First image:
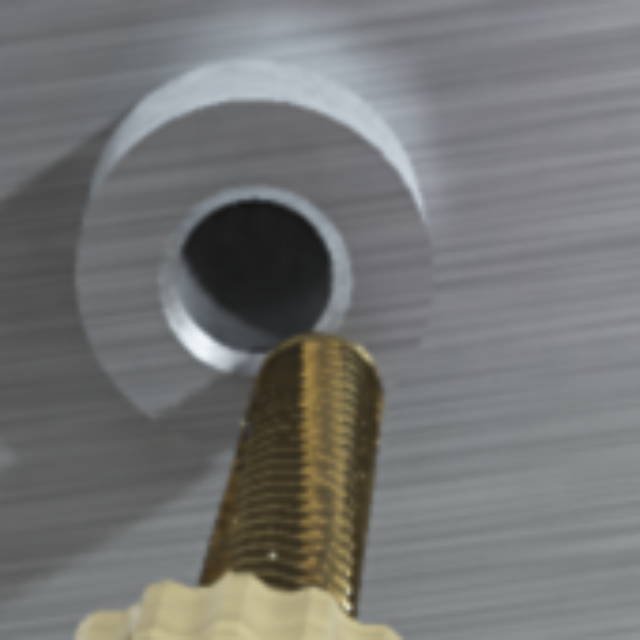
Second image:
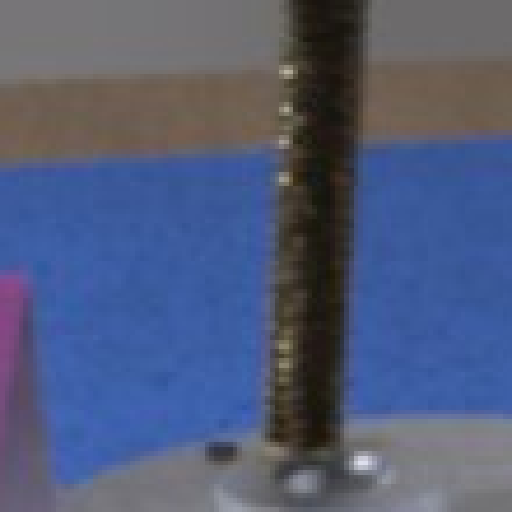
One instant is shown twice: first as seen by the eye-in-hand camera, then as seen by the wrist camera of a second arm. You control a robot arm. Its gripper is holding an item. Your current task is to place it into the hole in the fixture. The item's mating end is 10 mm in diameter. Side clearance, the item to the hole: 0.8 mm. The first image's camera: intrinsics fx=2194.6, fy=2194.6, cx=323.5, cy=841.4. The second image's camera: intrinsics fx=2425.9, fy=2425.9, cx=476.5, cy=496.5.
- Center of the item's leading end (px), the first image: (319, 393)
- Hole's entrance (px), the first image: (255, 282)
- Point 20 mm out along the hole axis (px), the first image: (256, 380)
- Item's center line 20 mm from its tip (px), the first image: (297, 499)
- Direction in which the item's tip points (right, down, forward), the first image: [0.07, -0.53, 0.85]
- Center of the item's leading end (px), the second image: (301, 445)
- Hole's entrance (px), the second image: (333, 473)
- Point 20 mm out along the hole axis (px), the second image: (325, 299)
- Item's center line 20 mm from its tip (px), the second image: (311, 276)
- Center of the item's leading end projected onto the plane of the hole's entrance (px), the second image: (302, 450)
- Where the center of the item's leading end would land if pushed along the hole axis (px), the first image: (319, 390)
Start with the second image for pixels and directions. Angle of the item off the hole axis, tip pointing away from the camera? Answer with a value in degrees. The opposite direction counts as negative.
1
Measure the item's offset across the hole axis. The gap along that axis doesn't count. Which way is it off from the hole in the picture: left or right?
Left
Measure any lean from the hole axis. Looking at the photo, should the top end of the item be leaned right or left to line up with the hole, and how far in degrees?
Left, 6°
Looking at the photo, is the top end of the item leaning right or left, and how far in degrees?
Right, 6°
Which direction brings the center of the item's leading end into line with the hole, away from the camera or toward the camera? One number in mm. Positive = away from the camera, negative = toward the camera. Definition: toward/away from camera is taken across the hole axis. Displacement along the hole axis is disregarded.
-8.8
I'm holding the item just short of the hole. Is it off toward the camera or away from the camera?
It's off away from the camera.
